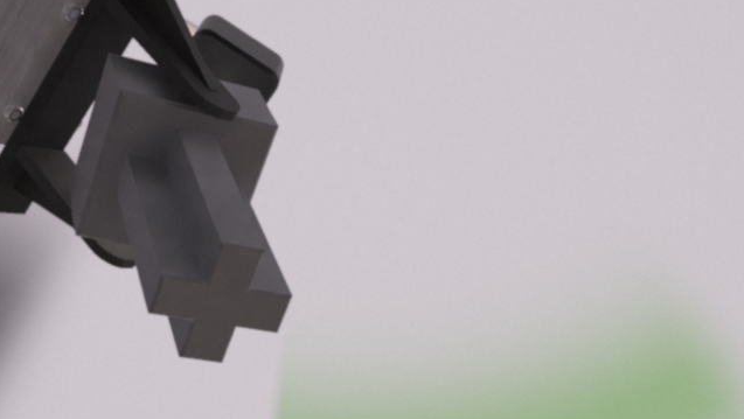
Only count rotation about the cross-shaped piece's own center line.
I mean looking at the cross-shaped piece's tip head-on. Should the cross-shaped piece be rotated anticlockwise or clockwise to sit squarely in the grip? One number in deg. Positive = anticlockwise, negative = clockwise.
-13
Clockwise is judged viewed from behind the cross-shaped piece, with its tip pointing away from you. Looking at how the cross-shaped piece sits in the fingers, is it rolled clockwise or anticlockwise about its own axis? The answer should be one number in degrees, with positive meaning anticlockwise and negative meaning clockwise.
-13
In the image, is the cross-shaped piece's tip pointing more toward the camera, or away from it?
toward
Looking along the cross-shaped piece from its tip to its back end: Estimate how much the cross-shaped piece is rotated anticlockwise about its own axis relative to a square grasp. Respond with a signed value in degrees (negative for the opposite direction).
13
